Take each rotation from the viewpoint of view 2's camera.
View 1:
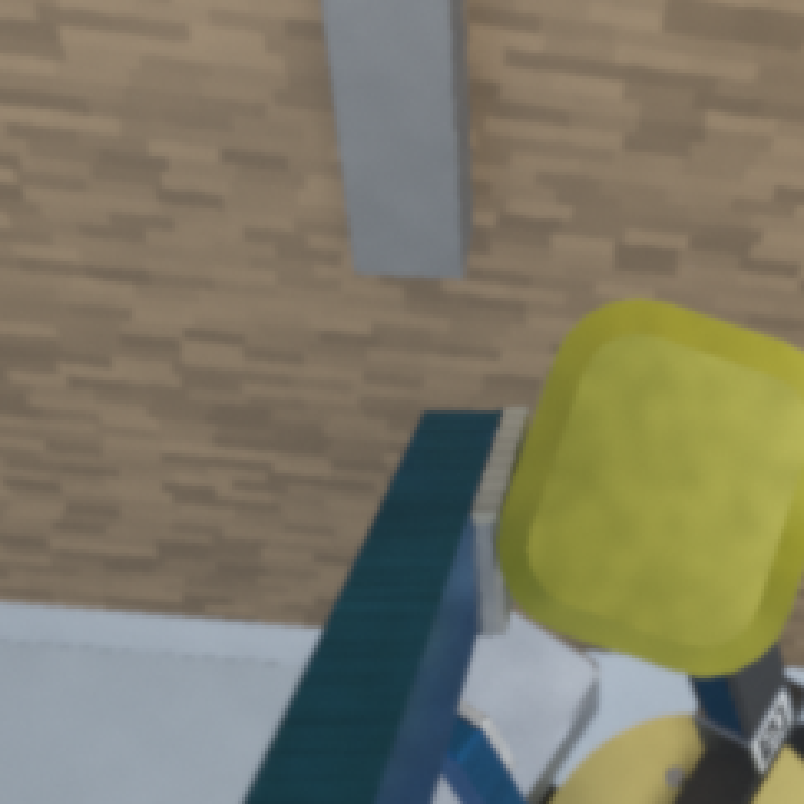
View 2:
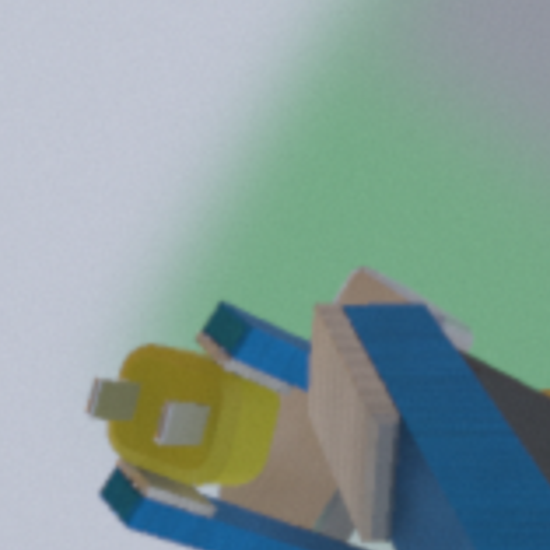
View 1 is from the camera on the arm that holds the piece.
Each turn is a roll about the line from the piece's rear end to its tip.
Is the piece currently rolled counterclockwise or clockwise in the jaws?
counterclockwise
